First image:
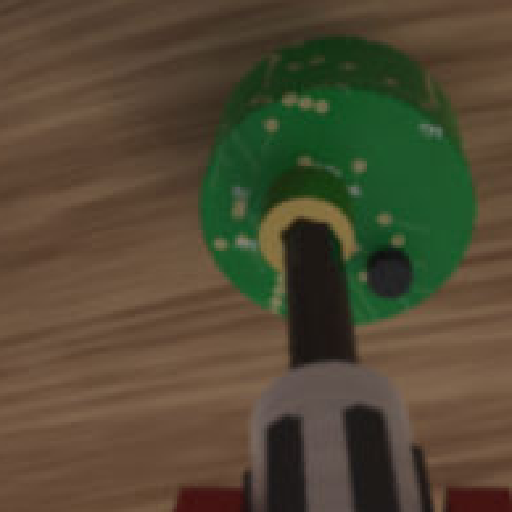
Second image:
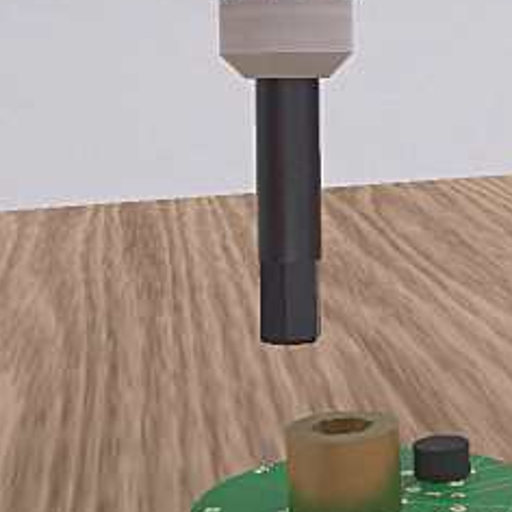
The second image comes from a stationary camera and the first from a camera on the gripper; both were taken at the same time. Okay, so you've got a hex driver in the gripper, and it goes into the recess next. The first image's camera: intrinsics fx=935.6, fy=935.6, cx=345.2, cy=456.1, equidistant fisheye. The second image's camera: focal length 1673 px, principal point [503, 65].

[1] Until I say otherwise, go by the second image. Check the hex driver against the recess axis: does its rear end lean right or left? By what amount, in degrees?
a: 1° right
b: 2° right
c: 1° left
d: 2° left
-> b

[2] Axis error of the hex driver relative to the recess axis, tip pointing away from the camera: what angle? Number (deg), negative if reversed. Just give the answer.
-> -4

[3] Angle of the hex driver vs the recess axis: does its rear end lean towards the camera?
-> No

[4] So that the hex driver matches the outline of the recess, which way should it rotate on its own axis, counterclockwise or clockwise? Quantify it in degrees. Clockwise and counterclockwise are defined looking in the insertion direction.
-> 16° clockwise

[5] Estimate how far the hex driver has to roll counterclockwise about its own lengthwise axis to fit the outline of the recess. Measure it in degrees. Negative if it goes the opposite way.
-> -16

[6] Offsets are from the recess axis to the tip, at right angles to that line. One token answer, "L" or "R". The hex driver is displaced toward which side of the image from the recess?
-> L

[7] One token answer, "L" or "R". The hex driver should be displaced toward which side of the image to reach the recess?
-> R

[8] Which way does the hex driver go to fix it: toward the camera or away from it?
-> Toward the camera, 2 mm.
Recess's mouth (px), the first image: [306, 239]
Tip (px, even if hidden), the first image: [312, 241]
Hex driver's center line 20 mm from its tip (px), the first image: [321, 333]
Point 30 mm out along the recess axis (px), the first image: [298, 366]
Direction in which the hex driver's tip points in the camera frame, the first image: [-0.08, -0.71, 0.70]
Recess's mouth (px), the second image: [341, 426]
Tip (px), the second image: [291, 341]
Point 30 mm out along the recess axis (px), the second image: [329, 181]
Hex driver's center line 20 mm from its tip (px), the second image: [288, 177]
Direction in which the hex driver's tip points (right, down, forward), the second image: [0.02, 1.00, -0.02]
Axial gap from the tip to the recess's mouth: 10 mm
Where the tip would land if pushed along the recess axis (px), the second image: [295, 424]
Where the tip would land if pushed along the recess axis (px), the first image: [314, 204]
